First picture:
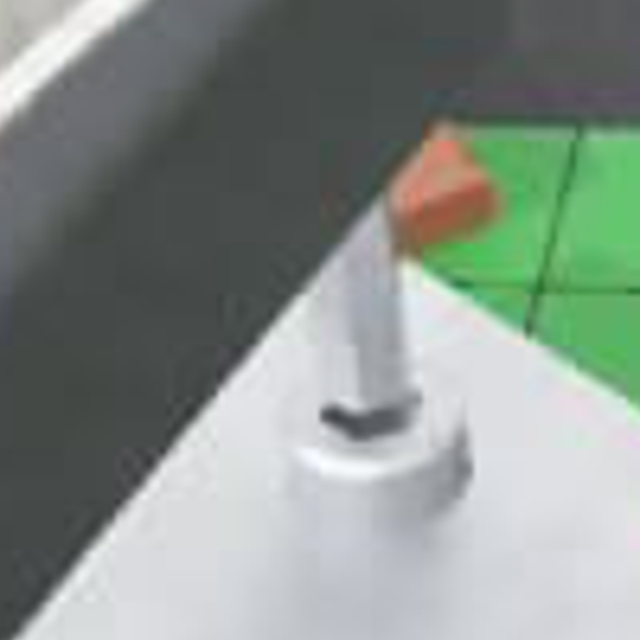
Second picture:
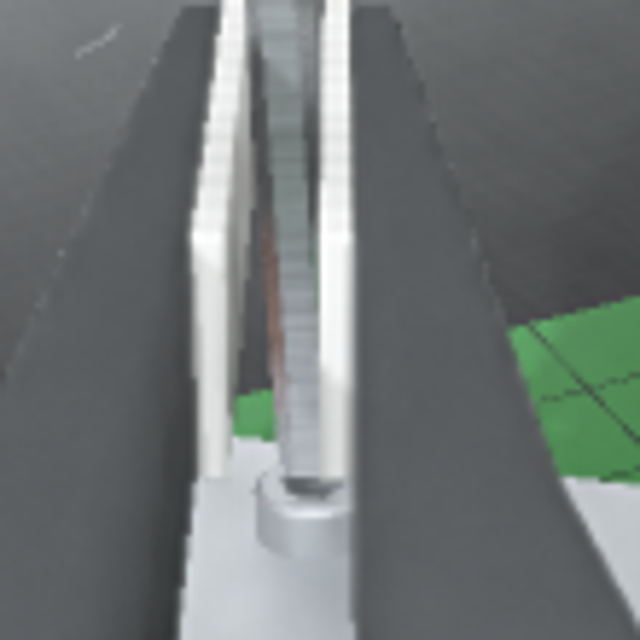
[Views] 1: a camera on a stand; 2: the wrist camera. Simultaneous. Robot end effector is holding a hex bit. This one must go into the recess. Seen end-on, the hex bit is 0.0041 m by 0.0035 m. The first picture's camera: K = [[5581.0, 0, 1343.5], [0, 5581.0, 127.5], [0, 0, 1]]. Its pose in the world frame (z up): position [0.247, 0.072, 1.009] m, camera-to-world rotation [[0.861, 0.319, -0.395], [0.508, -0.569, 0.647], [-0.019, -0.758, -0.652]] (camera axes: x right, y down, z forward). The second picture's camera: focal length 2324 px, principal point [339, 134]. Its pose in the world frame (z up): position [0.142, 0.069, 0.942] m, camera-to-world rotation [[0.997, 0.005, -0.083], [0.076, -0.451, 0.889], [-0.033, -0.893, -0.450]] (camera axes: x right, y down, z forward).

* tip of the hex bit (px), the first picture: [366, 386]
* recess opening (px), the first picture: [372, 407]
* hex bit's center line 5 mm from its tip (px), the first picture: [353, 286]
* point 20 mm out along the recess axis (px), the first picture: [330, 6]
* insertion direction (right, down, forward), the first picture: [-0.03, 0.79, 0.61]
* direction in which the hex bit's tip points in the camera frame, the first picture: [0.00, 0.81, 0.58]
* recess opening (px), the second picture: [312, 481]
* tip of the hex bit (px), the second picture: [311, 466]
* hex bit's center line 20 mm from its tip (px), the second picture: [290, 176]
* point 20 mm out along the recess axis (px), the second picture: [306, 194]
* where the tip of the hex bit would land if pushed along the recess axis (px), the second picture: [311, 482]
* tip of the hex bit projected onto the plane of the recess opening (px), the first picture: [368, 408]
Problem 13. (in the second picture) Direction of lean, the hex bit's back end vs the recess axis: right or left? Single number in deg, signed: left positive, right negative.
2
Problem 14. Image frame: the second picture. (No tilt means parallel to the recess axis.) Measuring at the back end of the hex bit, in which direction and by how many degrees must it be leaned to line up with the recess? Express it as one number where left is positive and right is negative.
-2°
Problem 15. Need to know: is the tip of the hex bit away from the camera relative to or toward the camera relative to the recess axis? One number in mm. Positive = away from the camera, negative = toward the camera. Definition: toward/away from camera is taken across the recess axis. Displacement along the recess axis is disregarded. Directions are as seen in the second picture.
-0.1
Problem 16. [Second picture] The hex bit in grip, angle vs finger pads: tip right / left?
right
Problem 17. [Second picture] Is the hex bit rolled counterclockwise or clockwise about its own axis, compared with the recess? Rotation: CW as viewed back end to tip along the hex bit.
counterclockwise
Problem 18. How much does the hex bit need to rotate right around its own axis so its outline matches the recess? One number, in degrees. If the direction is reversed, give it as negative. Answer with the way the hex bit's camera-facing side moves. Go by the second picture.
-15
